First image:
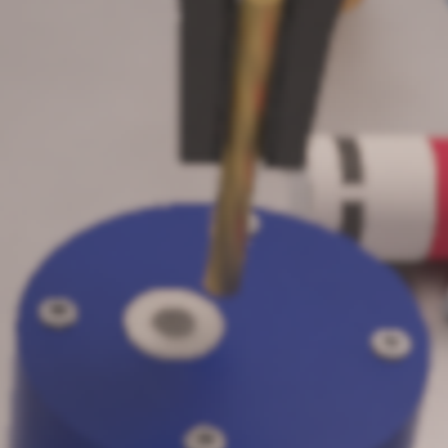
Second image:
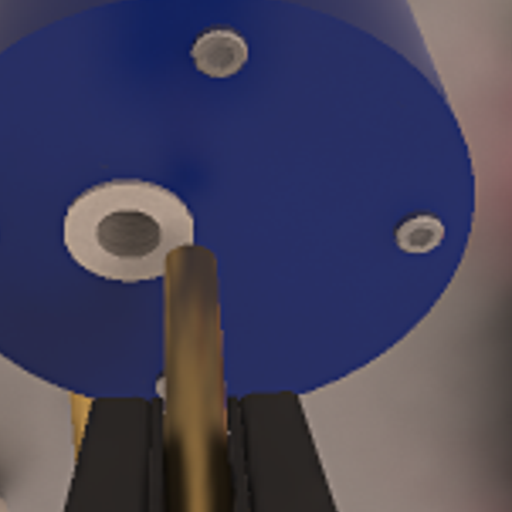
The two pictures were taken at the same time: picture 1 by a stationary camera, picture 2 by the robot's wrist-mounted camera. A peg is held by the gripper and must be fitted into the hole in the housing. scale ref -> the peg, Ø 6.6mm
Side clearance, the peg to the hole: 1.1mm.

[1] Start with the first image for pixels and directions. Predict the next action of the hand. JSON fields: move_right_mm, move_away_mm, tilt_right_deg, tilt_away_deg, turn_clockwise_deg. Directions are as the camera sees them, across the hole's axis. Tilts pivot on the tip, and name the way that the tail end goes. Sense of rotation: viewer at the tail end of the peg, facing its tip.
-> {"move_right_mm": -7.9, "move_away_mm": -2.2, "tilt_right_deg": 0, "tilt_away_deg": 0, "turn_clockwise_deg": 0}
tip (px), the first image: [222, 288]
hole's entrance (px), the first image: [173, 322]
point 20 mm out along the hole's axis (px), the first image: [184, 237]
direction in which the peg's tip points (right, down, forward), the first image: [-0.03, 0.69, 0.72]
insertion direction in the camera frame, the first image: [-0.03, 0.69, 0.72]
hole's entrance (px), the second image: [128, 234]
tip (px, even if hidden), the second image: [190, 260]
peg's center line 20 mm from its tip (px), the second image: [194, 371]
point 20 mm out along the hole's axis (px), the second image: [124, 337]
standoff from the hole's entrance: 7.5 mm
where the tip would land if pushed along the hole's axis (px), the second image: [189, 224]
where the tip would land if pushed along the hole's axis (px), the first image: [218, 319]
